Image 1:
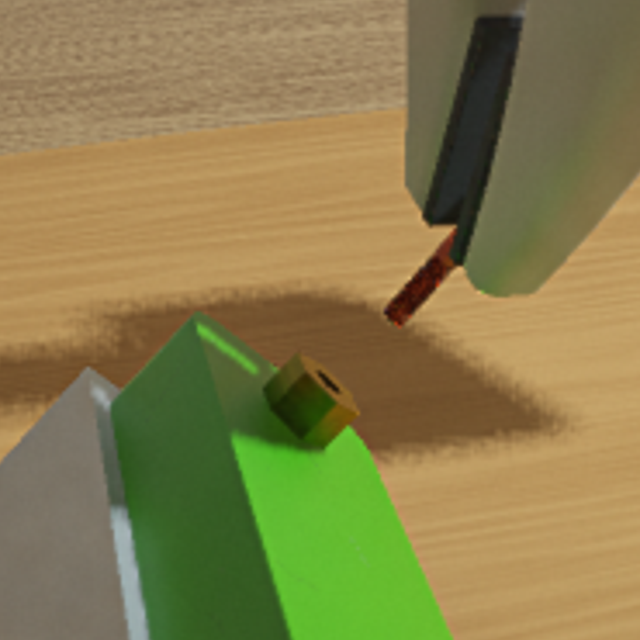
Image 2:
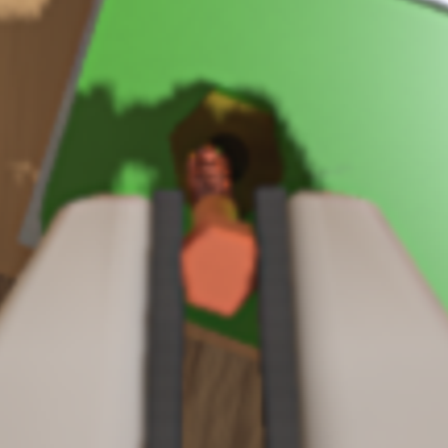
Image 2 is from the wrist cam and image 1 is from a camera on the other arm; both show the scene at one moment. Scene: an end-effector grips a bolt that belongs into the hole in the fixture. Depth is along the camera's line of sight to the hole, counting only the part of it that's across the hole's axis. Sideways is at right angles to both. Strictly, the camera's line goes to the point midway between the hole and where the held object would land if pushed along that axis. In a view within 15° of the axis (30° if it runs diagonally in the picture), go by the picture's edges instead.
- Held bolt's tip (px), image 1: [393, 317]
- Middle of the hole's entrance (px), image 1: [328, 382]
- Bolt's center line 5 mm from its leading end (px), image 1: [422, 285]
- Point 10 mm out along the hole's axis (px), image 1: [392, 317]
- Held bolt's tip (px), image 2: [207, 168]
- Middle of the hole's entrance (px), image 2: [225, 157]
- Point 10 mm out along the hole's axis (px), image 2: [216, 180]
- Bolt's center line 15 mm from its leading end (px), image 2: [218, 254]
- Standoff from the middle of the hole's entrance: 10 mm
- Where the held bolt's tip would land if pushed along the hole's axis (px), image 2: [218, 147]
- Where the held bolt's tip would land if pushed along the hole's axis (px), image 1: [330, 381]
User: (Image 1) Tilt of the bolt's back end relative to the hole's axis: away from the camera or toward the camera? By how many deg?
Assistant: Toward, 12.7 degrees
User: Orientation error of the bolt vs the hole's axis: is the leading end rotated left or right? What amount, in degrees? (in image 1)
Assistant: Right, 2.2 degrees
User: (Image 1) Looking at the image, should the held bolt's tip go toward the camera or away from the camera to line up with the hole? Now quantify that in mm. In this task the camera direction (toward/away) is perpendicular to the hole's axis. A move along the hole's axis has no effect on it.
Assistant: Toward, 1 mm
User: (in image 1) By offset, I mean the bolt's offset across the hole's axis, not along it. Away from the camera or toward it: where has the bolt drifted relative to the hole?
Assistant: Away from it
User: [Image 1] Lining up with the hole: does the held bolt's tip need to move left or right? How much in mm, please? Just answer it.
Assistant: 0 mm
